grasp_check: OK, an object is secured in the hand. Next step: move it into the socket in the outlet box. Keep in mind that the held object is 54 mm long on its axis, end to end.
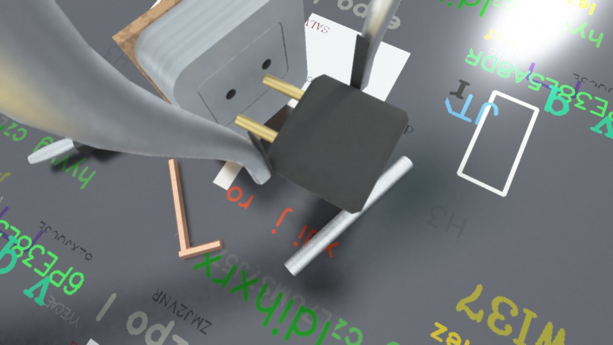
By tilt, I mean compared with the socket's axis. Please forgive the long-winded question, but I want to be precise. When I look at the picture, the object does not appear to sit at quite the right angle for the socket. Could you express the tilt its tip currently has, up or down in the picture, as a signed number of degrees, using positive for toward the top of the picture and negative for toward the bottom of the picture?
-14.8°
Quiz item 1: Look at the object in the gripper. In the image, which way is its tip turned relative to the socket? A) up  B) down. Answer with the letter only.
B
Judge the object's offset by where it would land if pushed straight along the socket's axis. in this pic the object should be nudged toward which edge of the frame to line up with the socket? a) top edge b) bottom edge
a
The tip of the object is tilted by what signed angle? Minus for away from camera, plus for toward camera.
+4.6°
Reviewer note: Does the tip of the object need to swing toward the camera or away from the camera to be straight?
The tip needs to swing 4.6° away from the camera.
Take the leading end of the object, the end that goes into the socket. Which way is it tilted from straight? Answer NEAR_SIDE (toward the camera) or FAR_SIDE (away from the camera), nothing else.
NEAR_SIDE
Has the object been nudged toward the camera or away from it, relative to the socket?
Toward it
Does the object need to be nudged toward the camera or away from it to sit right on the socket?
Away from it
